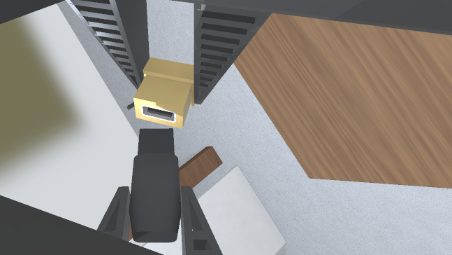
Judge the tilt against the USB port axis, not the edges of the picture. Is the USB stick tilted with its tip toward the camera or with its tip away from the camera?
It's tilted 9° with its tip away from the camera.
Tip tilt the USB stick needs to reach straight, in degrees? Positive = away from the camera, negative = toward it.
-9°
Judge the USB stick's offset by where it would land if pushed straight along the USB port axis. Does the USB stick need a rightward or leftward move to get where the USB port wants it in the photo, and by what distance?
Leftward, 2.0 mm
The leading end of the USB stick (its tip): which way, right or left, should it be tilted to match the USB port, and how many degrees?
Right, 16°
